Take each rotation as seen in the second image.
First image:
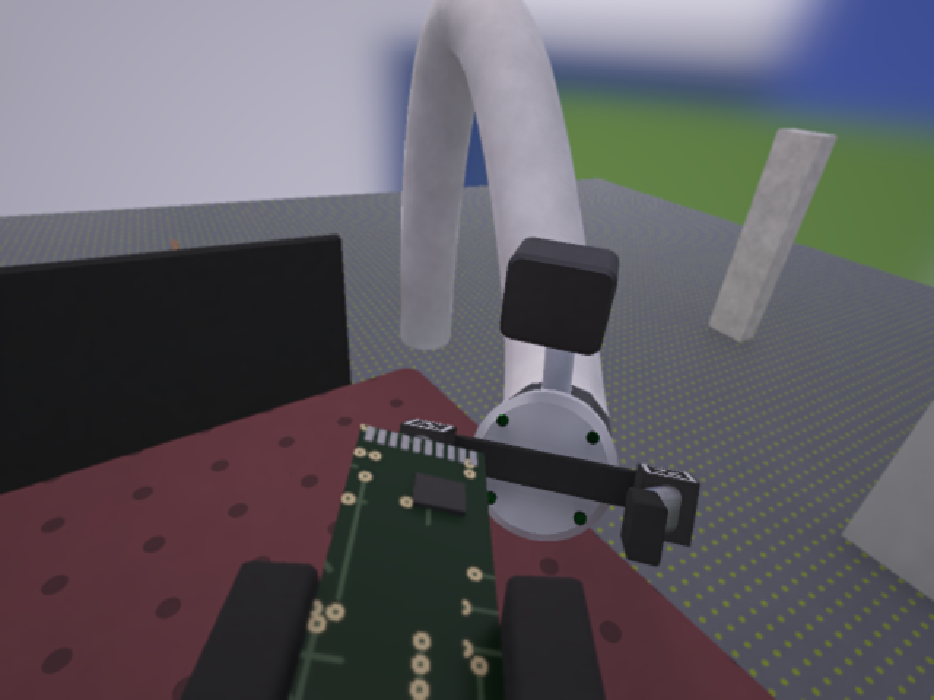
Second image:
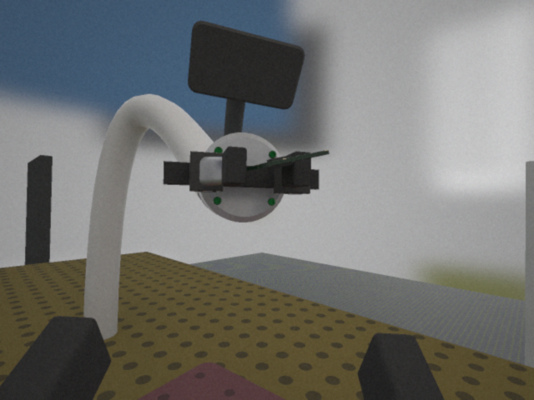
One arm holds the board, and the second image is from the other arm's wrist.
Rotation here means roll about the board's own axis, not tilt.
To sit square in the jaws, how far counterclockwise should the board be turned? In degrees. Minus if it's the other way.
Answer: -14
